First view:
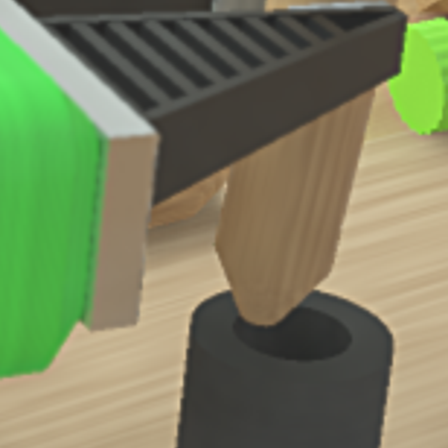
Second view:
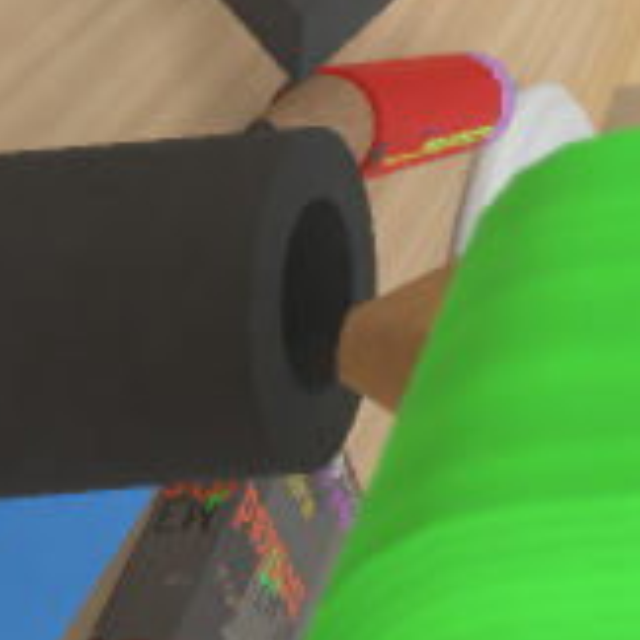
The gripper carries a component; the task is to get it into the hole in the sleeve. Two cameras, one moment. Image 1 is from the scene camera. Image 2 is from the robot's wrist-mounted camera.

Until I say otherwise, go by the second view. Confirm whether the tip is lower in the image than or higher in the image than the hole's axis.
lower
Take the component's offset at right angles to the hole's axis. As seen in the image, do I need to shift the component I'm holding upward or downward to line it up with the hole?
upward
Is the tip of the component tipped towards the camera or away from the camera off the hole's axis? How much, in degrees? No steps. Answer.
towards, 5°
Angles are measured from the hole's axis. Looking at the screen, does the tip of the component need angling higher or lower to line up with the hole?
Lower
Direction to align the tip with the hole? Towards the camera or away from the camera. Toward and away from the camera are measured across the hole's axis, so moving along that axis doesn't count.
away
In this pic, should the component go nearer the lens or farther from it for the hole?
Farther
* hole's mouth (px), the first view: (292, 331)
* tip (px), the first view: (259, 313)
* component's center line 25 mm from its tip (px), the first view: (295, 160)
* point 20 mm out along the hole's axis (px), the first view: (309, 202)
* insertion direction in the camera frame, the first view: [-0.12, 0.95, 0.29]
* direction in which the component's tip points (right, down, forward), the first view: [-0.20, 0.89, 0.40]
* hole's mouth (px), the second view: (320, 294)
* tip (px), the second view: (347, 346)
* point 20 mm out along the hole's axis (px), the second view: (544, 275)
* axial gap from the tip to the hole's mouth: 4.3 mm
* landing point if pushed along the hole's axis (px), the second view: (297, 350)
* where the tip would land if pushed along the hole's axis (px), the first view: (256, 341)
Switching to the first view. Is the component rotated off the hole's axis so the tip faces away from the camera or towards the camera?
away
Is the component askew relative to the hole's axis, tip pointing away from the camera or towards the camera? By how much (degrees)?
away, 6°
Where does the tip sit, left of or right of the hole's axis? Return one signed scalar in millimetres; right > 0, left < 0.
-4.9
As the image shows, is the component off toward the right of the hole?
No
